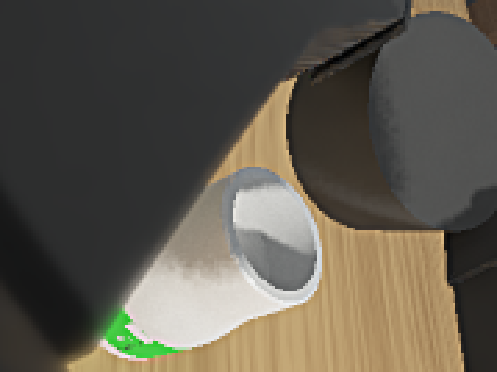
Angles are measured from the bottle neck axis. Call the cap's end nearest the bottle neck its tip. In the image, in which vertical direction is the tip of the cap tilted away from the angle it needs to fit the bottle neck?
Up
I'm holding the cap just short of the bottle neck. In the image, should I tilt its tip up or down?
Down
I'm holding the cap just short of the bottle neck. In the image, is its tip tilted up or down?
Up
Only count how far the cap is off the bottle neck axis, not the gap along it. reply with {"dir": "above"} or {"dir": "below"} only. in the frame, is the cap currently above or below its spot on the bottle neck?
{"dir": "above"}
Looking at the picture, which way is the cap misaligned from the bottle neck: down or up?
Up
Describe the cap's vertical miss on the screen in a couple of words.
Too far up
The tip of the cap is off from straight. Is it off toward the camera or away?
away
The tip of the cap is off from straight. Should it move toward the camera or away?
toward
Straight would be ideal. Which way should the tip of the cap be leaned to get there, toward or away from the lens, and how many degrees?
Toward the lens, 24.1°
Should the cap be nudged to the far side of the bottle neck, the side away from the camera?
Yes
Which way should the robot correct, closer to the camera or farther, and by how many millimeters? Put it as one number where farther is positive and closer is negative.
+2.9 mm
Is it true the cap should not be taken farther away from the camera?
No
